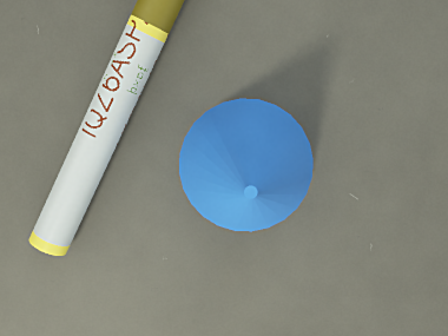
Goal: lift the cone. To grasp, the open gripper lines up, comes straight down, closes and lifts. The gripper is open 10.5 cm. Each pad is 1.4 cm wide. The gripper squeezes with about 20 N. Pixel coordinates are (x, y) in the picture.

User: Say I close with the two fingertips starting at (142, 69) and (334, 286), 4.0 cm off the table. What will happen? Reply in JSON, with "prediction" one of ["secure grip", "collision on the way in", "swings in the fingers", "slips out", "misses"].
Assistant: {"prediction": "secure grip"}
